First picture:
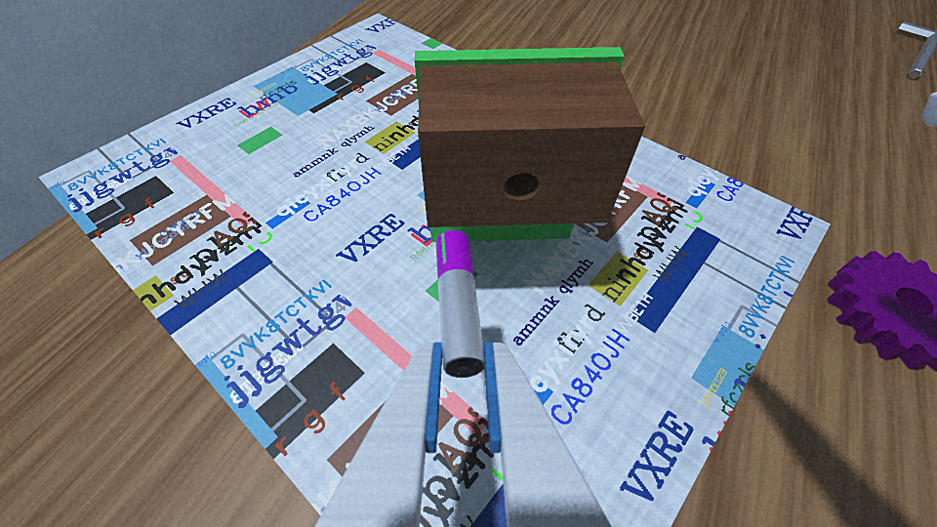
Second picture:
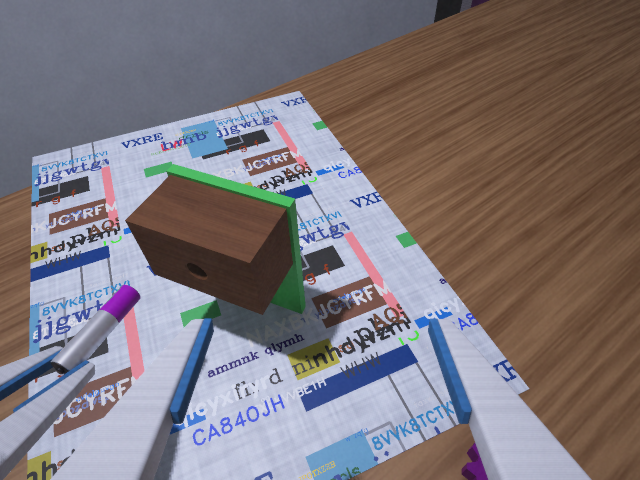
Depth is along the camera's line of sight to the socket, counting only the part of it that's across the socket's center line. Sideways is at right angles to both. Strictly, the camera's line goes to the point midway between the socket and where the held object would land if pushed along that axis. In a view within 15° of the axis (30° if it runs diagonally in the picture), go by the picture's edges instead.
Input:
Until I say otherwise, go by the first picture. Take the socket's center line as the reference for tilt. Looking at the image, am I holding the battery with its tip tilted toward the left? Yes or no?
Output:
Yes
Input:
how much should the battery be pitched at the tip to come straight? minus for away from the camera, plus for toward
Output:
+6°
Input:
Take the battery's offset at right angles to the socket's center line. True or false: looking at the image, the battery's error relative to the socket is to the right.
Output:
False
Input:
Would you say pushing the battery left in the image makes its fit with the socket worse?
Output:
Yes
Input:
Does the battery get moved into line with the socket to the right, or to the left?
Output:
right
